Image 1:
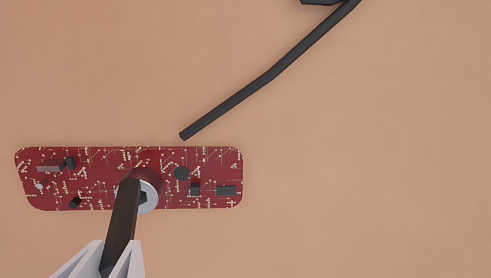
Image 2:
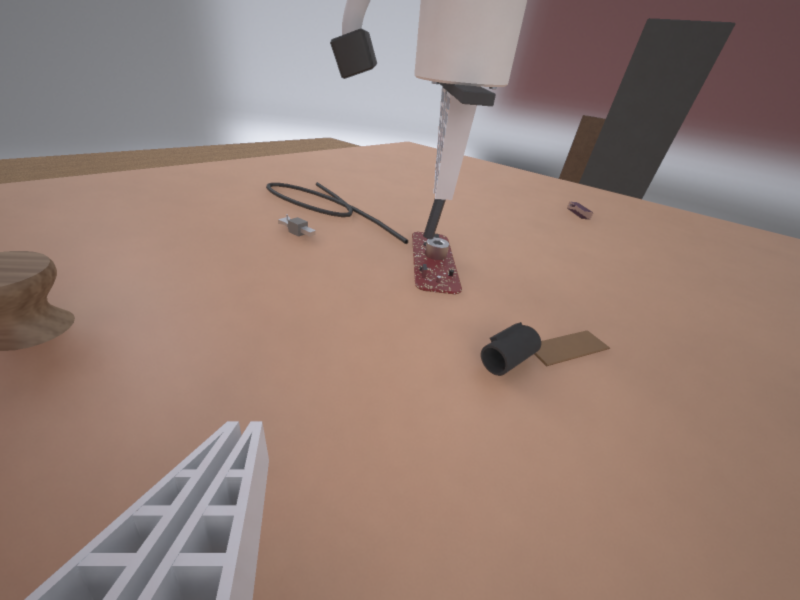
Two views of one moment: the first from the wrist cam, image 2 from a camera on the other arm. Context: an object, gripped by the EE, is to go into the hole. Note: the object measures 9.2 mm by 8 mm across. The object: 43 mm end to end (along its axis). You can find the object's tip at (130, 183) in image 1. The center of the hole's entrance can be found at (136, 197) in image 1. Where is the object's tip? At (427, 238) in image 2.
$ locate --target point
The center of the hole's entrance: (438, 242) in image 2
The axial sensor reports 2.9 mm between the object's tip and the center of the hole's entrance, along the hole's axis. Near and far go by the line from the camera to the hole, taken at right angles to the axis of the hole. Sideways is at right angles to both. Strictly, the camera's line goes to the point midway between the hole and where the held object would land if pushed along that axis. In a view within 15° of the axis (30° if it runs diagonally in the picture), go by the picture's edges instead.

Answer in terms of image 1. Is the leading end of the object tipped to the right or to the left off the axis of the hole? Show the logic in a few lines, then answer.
Leading end at (130, 183)
30 mm back along its center line: (120, 239)
If it were straight, that would be at (102, 231)
The difference has a component of 19.9 px to the right
At about 3.04 px/mm, that's 19.9 / 3.04 = 6.5 mm
Its tail end leans asin(6.5 / 30) = 13° that way, so its leading end points to the left
So: left

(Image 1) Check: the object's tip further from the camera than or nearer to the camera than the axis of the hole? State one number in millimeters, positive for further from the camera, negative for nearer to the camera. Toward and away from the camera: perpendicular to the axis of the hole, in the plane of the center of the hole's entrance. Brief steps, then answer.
Image 1: leading end at (130, 183), hole at (136, 197)
Image 2: leading end at (427, 238), hole at (438, 242)
Let g be the gap along the axis, d the offset away from image 1's camera, and s the offset to the right in image 1
s ≈ -5.1 mm
In image 1 it looks -4.5 mm out along the axis: 0.62 g + 0.78 d + 0.02 s = -4.5
In image 2 it looks 1.9 mm out along the axis: 0.92 g - 0.14 d + 0.36 s = 1.9
Solving: g = 2.9 mm, d = -7.9 mm
So: -7.9
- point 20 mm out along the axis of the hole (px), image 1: (120, 227)
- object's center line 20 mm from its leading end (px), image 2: (435, 214)
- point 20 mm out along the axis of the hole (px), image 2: (442, 220)
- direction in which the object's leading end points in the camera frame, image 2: [-0.27, 0.88, 0.39]
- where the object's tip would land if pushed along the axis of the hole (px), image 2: (427, 241)
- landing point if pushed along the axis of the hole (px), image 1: (132, 180)
